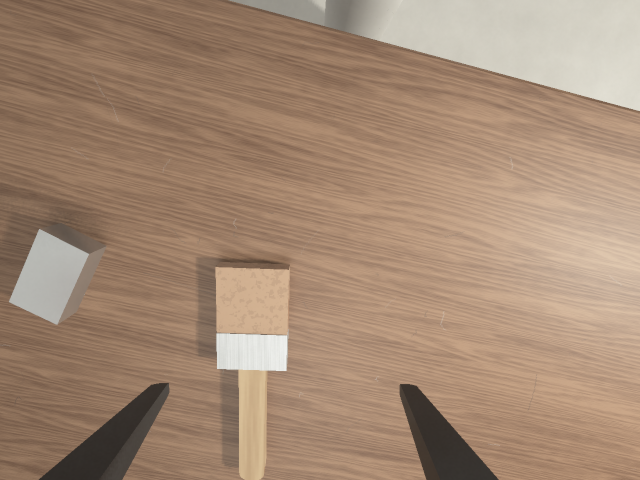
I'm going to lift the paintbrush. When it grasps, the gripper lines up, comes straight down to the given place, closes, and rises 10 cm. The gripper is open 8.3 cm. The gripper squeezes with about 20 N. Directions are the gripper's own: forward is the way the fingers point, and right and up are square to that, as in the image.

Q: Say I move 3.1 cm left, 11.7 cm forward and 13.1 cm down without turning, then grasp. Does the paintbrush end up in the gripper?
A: Yes.

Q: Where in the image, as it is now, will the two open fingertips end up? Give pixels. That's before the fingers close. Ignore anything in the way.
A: (199, 451) and (313, 451)

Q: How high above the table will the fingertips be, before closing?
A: 0.6 cm
